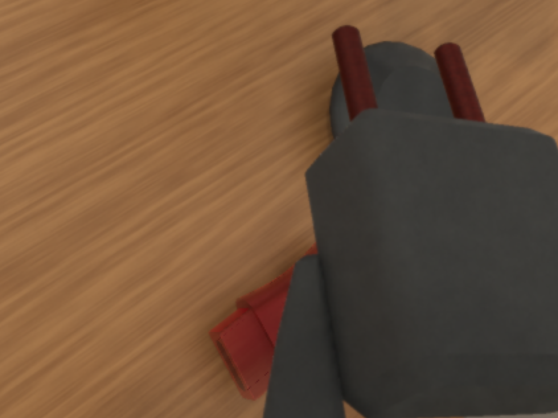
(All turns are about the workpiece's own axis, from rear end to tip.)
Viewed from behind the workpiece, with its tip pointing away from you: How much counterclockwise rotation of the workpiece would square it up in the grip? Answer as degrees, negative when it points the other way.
27

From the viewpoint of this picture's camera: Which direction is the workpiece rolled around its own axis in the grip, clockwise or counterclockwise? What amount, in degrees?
clockwise, 27 degrees

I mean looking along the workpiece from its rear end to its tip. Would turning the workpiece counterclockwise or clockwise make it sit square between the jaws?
counterclockwise

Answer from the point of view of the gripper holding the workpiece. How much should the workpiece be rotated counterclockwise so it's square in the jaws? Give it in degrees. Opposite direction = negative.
27
